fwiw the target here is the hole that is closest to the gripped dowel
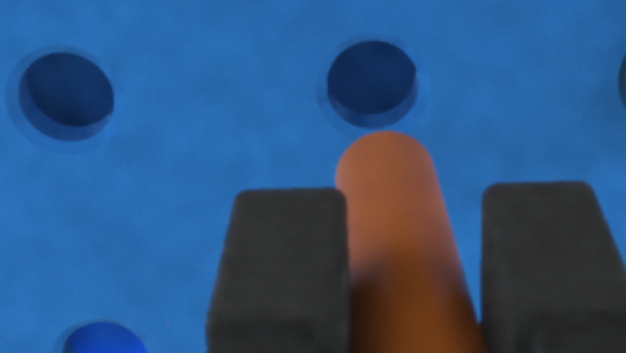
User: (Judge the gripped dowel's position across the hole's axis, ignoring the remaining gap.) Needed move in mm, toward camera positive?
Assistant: 4.1 mm
